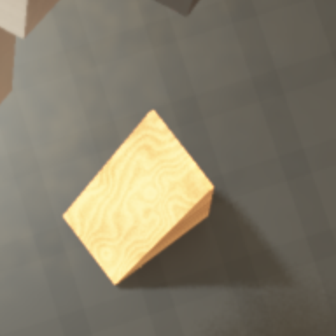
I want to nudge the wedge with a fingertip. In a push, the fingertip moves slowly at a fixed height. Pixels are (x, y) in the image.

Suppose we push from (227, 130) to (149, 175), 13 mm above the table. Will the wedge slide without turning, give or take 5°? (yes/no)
no
